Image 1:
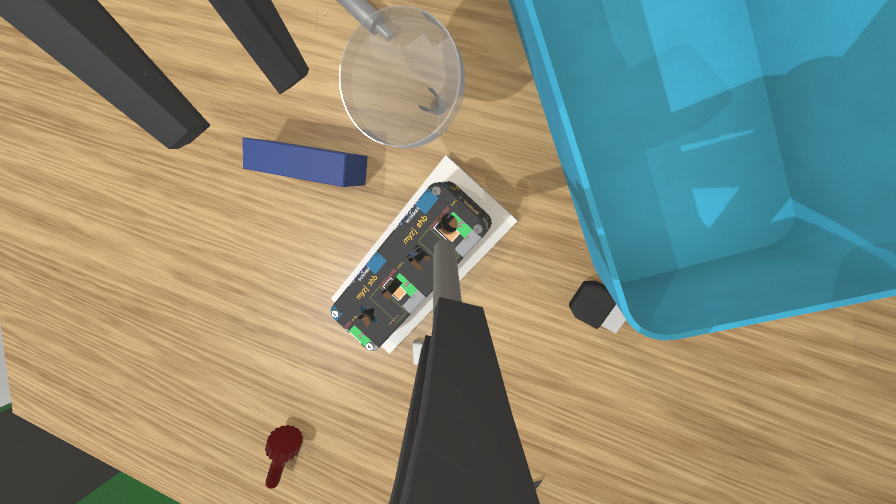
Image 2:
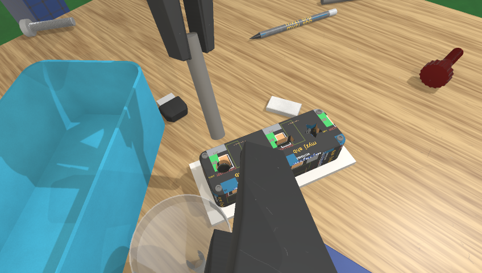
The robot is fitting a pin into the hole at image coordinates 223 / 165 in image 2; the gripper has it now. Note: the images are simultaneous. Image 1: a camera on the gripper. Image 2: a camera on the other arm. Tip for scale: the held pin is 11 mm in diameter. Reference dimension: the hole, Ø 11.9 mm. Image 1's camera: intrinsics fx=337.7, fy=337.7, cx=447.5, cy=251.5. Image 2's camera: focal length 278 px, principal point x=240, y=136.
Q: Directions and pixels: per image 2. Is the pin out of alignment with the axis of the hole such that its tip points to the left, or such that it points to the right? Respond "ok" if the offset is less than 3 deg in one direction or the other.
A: right

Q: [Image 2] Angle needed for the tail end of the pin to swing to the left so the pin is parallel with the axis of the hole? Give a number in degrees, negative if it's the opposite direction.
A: -5

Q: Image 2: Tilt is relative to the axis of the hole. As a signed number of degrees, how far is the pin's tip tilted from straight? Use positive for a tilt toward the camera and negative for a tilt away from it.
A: +19°

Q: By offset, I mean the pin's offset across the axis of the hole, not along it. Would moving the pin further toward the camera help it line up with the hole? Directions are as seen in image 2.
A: Yes

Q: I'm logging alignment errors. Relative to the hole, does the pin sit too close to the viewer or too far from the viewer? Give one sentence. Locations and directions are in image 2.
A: It sits too far from the viewer.

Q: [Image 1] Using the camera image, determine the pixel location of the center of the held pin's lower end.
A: x=444, y=249

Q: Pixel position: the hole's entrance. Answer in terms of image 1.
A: x=447, y=224

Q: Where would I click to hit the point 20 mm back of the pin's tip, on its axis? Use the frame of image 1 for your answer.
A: x=445, y=267

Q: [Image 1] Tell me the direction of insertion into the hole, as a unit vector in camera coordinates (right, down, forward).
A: [0.24, -0.22, 0.94]

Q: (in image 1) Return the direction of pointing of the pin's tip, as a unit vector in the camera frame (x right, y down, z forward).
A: [-0.03, -0.43, 0.90]

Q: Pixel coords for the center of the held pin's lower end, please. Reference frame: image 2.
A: x=218, y=135

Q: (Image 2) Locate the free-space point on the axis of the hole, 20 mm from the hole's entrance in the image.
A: x=220, y=152

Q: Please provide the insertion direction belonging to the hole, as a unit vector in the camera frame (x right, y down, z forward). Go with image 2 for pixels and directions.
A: [0.04, 0.58, 0.81]

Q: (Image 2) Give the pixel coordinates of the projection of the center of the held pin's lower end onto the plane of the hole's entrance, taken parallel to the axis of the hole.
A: x=221, y=155

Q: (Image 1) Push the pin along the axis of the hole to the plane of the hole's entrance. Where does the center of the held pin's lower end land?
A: x=456, y=238
